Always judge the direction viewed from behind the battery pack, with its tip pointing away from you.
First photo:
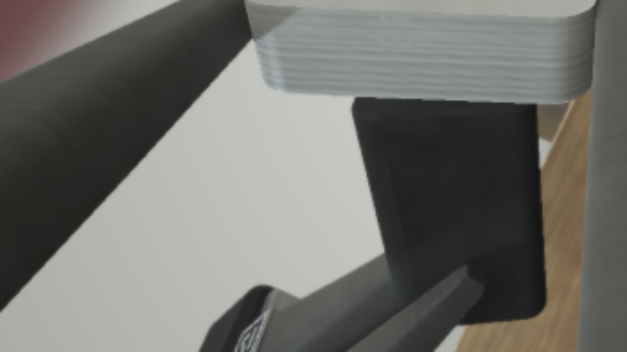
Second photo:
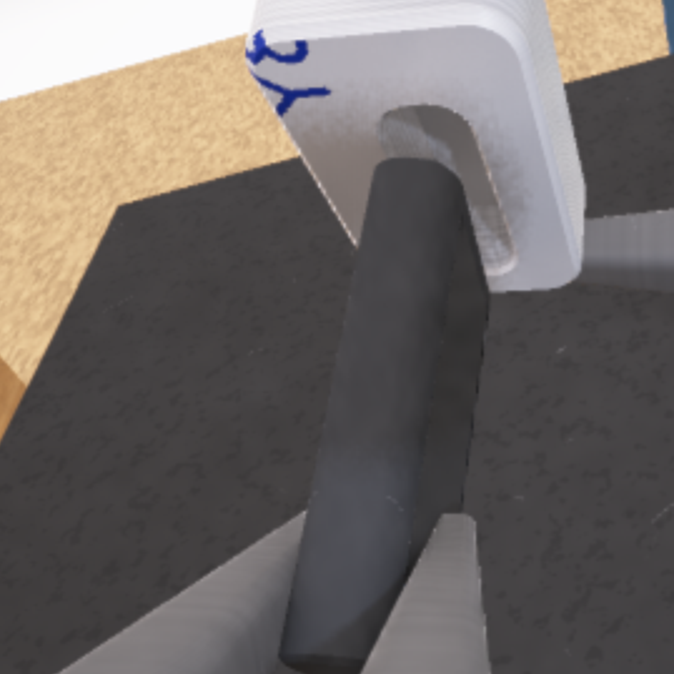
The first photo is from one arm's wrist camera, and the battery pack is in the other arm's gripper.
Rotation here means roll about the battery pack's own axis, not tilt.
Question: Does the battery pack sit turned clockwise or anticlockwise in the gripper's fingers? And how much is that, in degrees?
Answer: anticlockwise, 2°
